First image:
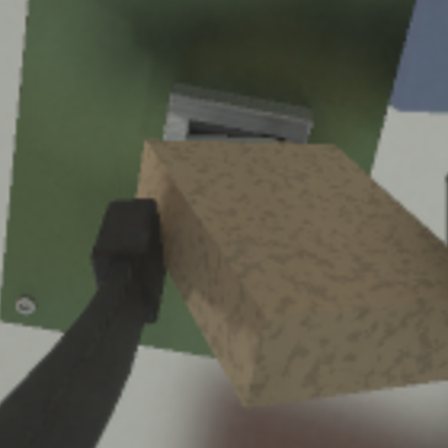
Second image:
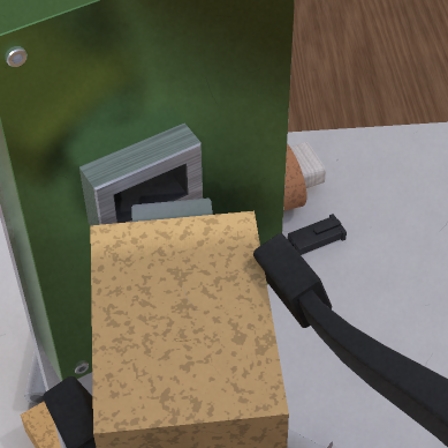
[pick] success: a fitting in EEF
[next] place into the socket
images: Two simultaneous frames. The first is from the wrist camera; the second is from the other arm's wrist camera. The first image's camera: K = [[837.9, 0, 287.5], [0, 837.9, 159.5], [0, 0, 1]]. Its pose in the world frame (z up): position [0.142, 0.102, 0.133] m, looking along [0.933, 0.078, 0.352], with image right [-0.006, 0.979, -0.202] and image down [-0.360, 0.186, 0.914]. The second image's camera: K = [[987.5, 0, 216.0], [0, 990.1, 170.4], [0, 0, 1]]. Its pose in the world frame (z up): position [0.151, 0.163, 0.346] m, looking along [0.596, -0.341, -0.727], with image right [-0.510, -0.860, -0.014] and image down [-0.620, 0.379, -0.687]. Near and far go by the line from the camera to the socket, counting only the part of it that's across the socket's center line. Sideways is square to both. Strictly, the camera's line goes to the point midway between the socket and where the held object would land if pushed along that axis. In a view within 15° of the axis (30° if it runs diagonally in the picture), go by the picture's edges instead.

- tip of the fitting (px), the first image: (224,160)
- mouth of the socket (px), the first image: (232,154)
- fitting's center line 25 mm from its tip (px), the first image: (283,231)
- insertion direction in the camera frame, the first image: [-0.01, -0.36, 0.93]
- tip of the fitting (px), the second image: (172,215)
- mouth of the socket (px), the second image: (152,194)
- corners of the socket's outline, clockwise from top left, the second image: (114,195), (185,164), (187,194), (118,225)
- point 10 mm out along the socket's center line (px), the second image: (174,224)
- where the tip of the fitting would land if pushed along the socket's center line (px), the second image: (157,196)
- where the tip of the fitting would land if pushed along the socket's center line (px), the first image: (226,147)
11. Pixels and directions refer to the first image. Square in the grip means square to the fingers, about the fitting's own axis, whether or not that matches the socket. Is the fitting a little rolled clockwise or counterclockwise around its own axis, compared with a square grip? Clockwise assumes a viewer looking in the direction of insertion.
clockwise
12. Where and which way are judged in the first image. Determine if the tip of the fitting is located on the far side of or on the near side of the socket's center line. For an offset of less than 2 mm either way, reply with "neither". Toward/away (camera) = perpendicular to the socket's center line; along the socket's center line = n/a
neither
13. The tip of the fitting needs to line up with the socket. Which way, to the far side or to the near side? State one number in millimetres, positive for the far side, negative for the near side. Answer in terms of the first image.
1
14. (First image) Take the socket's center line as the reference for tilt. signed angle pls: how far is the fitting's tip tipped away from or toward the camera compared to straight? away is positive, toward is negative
-2°
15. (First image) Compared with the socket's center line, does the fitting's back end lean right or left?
right
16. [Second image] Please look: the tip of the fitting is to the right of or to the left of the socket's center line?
right
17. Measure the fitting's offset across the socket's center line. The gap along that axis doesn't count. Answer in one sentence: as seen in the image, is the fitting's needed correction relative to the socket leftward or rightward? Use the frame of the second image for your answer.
Its needed correction is leftward.
